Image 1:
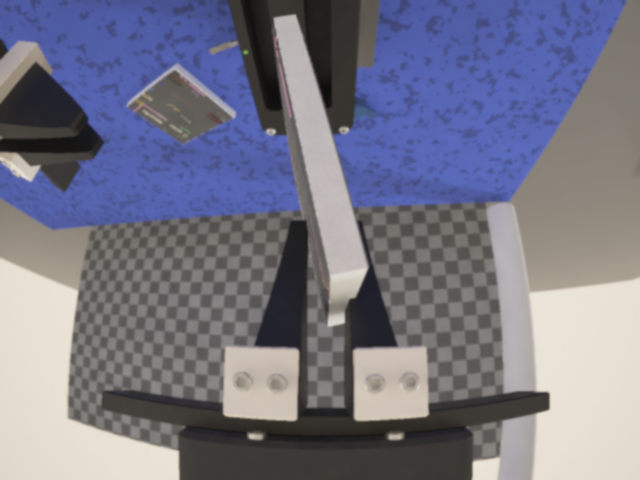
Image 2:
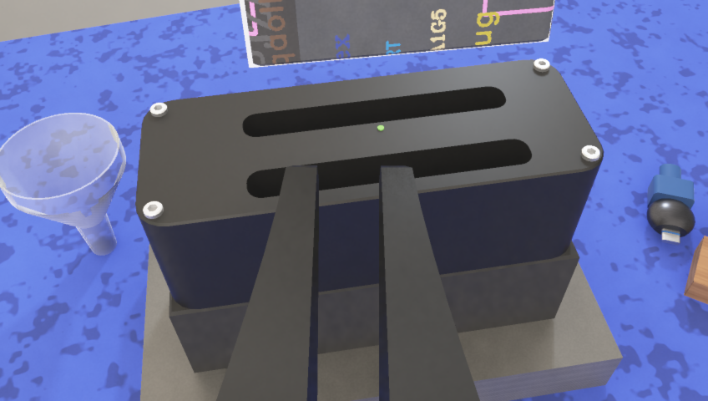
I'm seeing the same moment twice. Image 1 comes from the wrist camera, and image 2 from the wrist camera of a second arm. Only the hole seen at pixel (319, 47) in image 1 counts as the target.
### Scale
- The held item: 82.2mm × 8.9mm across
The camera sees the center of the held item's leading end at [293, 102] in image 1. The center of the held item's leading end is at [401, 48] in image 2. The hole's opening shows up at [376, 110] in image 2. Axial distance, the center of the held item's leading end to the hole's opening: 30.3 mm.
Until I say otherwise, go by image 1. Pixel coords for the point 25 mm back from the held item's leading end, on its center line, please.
[304, 151]
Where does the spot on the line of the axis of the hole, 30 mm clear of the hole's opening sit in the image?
[317, 92]
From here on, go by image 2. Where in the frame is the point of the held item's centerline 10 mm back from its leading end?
[401, 13]
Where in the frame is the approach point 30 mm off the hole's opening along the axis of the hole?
[376, 30]
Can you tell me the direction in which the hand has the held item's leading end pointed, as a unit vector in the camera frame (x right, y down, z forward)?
[0.04, 0.80, 0.60]
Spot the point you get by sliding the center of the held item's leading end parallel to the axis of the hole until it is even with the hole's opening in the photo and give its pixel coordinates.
[397, 130]
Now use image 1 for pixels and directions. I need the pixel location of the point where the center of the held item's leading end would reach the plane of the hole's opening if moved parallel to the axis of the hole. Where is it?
[297, 56]
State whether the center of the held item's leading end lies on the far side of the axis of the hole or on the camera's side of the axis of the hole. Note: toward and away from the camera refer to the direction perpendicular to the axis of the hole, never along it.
Far side
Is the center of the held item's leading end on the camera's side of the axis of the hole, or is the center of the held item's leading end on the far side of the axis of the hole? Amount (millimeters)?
6 mm to the far side
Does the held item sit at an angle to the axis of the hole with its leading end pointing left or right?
Left
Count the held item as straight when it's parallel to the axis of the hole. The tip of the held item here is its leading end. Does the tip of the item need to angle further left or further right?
Further right
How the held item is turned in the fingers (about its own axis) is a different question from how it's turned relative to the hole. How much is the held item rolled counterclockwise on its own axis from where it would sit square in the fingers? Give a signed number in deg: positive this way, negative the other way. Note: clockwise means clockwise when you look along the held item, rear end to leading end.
-0.1
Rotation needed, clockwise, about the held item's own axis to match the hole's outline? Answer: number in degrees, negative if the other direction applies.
-1.4
